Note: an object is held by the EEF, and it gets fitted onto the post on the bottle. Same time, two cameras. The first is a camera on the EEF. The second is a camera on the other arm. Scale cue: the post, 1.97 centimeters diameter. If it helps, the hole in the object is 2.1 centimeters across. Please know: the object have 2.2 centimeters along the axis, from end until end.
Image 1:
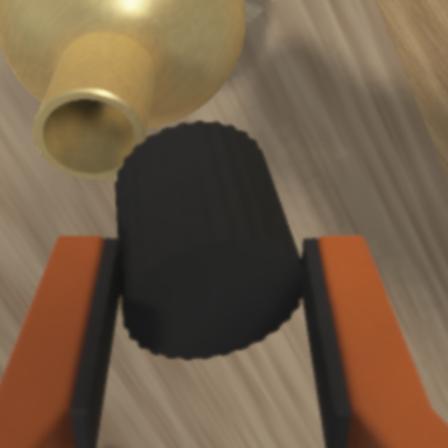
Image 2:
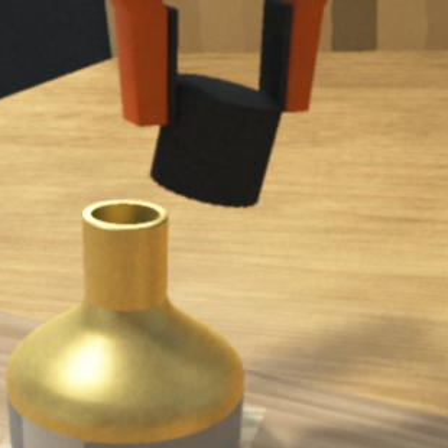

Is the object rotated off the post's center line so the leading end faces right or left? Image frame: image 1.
Left
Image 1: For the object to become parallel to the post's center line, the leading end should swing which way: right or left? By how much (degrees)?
11 deg right
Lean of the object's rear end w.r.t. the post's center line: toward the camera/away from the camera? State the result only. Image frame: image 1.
Away
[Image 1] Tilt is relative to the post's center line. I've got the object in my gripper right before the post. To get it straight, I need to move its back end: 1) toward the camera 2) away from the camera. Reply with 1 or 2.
1
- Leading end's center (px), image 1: (191, 179)
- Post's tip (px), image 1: (89, 137)
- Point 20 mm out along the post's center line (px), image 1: (62, 228)
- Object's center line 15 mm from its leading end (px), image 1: (207, 257)
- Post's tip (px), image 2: (125, 213)
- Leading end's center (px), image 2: (204, 187)
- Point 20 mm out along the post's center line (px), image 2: (124, 125)
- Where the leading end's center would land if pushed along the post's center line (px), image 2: (203, 209)
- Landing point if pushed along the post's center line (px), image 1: (192, 157)
